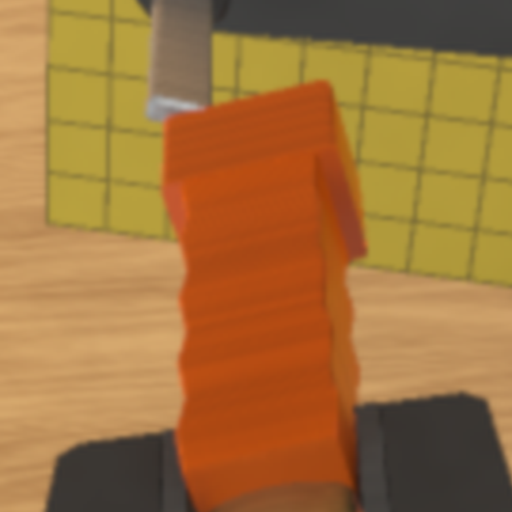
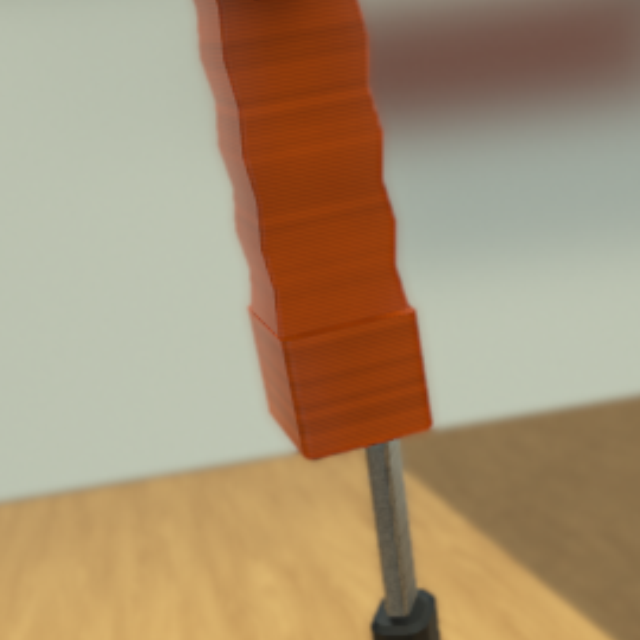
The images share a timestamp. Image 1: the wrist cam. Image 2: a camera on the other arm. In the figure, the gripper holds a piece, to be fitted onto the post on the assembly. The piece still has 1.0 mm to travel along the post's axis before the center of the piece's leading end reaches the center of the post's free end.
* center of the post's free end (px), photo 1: [179, 116]
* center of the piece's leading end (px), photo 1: [262, 149]
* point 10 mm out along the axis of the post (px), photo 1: [177, 188]
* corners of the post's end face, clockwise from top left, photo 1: [150, 97], [214, 111], [207, 135], [144, 121]
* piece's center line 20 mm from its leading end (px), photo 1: [270, 316]
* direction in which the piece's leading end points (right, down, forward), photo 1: [-0.04, -0.53, 0.85]
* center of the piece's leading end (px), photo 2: [348, 421]
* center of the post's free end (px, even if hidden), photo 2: [377, 403]
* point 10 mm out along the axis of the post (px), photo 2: [362, 288]
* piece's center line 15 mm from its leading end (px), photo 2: [314, 235]
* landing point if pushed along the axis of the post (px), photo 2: [349, 433]
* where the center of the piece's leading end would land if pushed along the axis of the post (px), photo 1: [262, 142]

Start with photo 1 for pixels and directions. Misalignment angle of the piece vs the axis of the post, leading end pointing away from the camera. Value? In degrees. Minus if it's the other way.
-2.1

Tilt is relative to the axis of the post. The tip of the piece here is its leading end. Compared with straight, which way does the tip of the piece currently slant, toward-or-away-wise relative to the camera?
Toward the camera

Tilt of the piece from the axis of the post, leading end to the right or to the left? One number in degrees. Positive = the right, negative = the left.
-0.2

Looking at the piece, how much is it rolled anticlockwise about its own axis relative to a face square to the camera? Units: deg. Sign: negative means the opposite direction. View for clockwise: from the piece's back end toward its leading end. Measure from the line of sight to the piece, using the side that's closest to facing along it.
12.9

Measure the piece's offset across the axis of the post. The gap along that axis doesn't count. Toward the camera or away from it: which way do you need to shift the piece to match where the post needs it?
Toward

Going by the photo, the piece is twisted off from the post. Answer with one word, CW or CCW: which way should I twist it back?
CW

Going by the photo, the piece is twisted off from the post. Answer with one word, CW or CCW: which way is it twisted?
CCW

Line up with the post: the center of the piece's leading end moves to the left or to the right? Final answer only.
left

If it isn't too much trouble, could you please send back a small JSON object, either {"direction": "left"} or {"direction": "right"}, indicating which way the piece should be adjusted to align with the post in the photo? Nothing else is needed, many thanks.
{"direction": "left"}
